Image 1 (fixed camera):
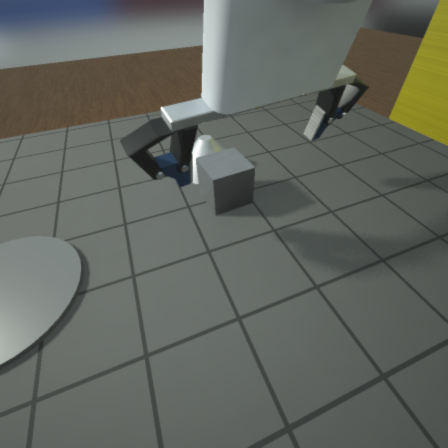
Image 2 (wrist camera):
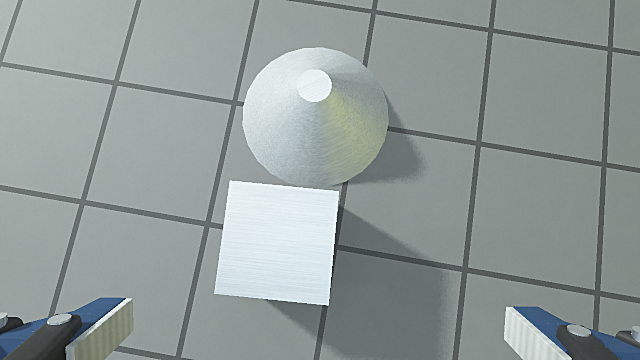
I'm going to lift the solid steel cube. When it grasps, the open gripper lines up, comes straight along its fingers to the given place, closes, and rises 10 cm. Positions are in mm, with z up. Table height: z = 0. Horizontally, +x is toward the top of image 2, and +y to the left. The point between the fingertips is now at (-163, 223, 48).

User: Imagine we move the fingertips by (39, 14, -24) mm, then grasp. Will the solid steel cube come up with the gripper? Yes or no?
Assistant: Yes

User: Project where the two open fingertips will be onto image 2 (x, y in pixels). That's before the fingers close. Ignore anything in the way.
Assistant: (136, 188) and (424, 194)

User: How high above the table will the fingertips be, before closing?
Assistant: 25 mm

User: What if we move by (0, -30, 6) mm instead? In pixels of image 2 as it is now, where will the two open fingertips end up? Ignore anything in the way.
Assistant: (233, 319) and (627, 327)
